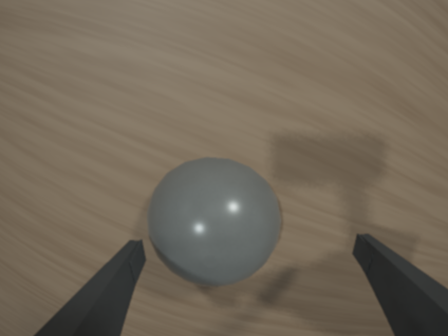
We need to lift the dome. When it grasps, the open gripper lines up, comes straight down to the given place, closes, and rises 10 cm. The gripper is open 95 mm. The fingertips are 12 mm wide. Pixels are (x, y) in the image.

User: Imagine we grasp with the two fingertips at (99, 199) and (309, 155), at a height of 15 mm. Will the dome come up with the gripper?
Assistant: No.
